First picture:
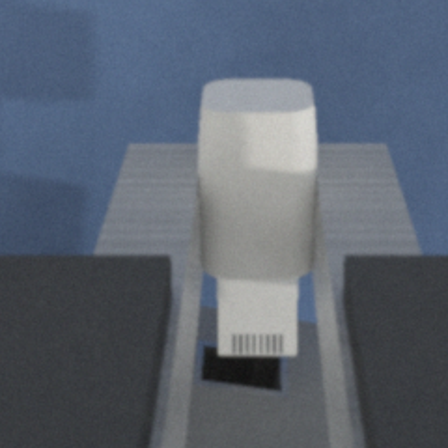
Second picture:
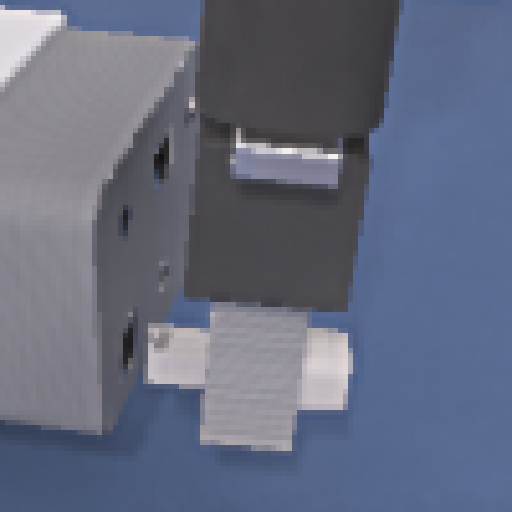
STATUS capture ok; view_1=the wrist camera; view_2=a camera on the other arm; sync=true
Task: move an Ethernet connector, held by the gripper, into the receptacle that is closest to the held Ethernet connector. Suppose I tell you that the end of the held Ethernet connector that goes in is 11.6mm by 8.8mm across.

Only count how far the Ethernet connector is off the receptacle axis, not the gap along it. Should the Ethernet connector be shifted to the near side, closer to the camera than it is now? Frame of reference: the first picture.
Yes

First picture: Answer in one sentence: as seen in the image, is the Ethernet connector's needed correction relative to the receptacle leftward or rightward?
Its needed correction is leftward.

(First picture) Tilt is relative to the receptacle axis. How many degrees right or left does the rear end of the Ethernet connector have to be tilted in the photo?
11° right.

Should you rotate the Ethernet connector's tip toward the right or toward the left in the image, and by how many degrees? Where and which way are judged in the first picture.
Toward the left, 11°

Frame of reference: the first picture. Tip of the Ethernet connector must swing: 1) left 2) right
1

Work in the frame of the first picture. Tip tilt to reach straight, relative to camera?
3° away from the camera.

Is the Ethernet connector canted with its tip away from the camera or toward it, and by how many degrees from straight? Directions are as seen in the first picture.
Tip toward the camera, 3°
